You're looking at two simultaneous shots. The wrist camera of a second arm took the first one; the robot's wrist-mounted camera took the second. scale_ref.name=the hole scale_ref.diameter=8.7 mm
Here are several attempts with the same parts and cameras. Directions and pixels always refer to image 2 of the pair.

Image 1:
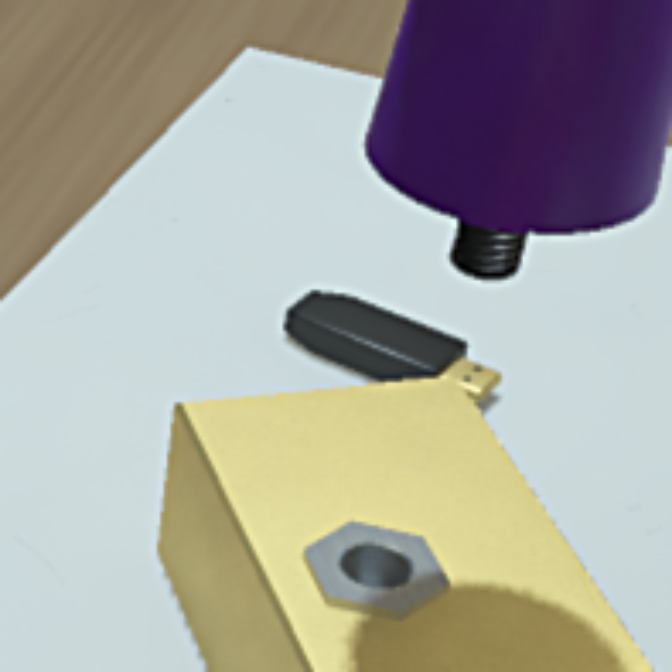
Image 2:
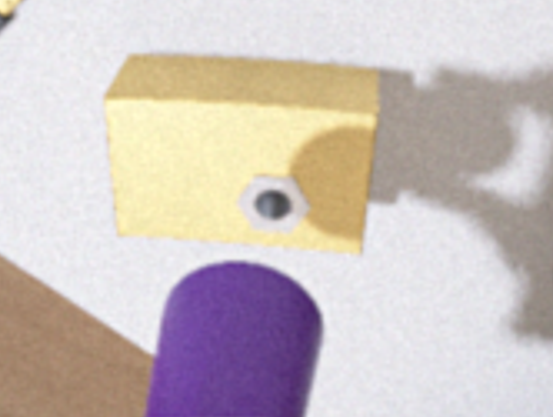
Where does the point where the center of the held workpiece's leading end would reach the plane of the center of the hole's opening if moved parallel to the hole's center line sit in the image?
(270, 183)

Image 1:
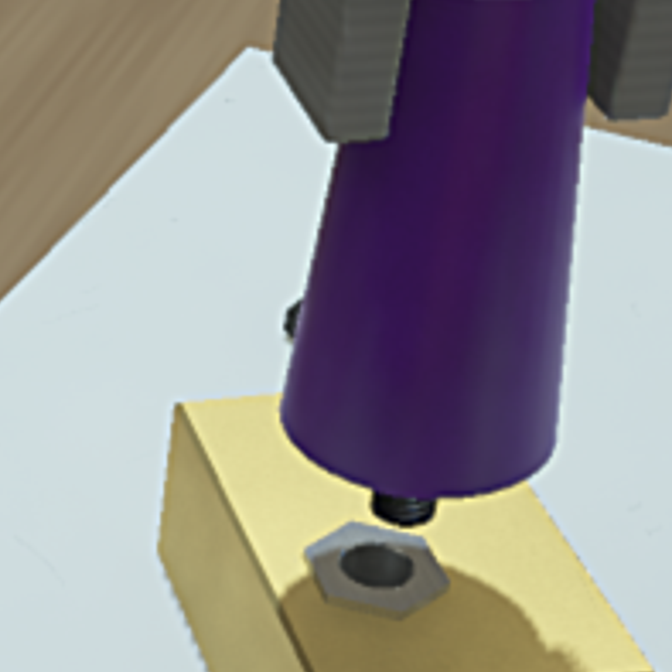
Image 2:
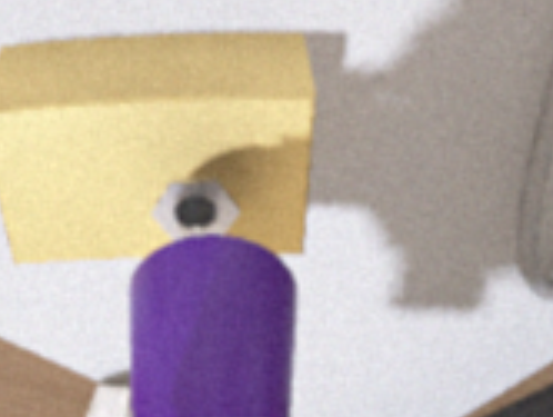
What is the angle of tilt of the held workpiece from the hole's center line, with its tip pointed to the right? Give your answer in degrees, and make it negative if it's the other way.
+1
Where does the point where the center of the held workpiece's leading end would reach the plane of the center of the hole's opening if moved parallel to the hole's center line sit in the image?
(213, 212)

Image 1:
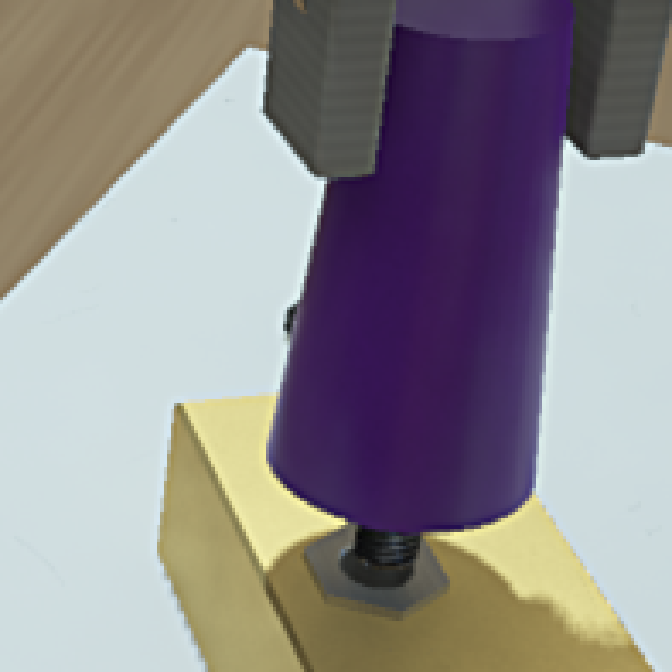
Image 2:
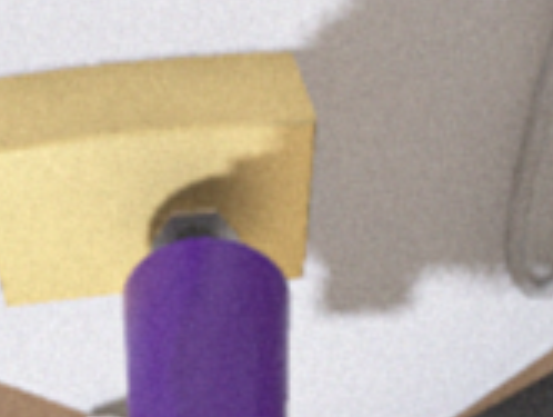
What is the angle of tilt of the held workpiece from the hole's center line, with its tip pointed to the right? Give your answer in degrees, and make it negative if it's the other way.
+5
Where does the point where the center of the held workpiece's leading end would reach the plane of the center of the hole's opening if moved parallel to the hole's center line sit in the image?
(203, 244)
